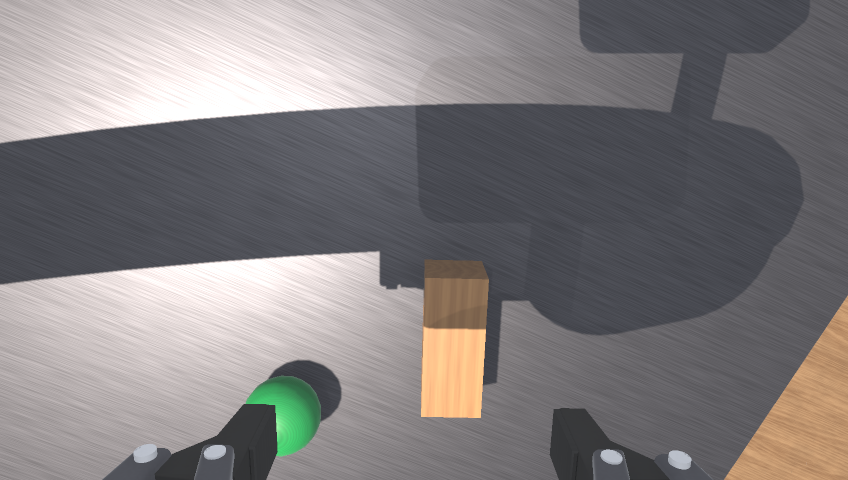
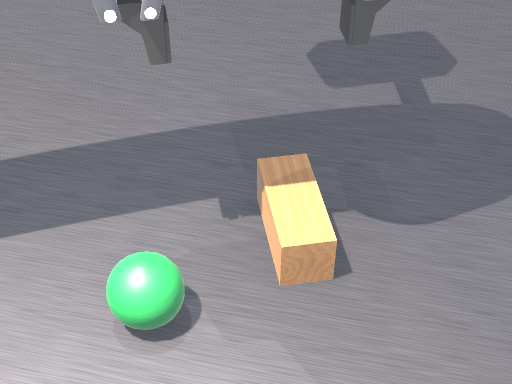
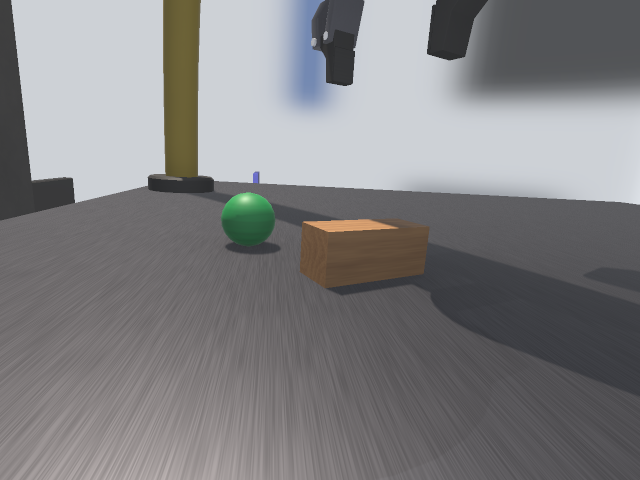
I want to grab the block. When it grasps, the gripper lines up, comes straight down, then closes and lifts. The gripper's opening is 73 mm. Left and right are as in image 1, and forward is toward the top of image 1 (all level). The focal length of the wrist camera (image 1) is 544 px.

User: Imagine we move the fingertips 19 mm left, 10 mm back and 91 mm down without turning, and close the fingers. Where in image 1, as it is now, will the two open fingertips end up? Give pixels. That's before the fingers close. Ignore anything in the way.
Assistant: (287, 327) and (456, 329)

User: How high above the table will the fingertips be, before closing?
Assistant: 11 mm

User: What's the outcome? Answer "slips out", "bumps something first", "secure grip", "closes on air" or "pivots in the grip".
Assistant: bumps something first

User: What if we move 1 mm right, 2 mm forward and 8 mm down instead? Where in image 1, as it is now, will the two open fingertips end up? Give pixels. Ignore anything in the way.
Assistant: (285, 404) and (547, 407)
